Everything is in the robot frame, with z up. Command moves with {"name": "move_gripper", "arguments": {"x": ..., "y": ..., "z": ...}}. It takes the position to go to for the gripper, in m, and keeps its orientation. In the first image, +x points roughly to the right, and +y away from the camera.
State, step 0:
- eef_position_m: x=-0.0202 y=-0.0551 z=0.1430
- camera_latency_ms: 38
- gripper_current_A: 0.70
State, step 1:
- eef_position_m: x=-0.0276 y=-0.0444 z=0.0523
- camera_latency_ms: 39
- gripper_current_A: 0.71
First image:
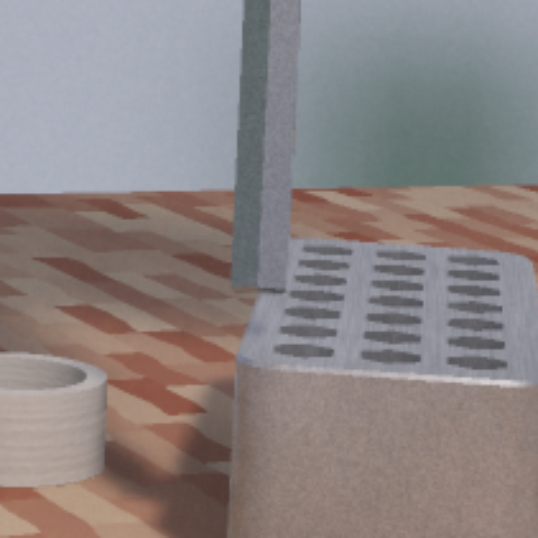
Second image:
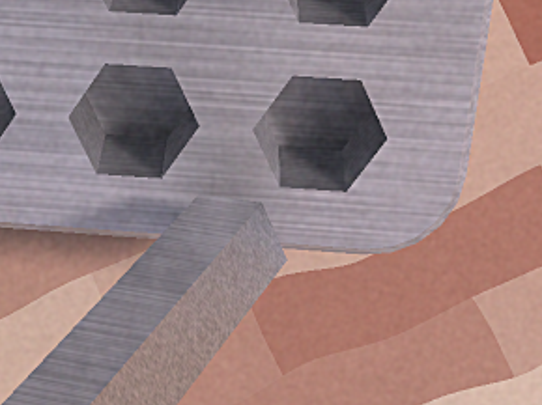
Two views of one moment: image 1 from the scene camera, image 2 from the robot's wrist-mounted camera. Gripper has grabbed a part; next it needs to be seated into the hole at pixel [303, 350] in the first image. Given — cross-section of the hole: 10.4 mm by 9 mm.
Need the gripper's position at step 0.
x=-0.0202 y=-0.0551 z=0.1430
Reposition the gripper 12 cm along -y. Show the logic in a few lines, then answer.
Now at x=-0.0276 y=-0.0444 z=0.0523
Move by x=0.0000 y=-0.1200 z=0.0000
x: -0.0276 + 0.0000 = -0.0276
y: -0.0444 - 0.1200 = -0.1644
z: 0.0523 + 0.0000 = 0.0523
=> {"name": "move_gripper", "arguments": {"x": -0.0276, "y": -0.1644, "z": 0.0523}}
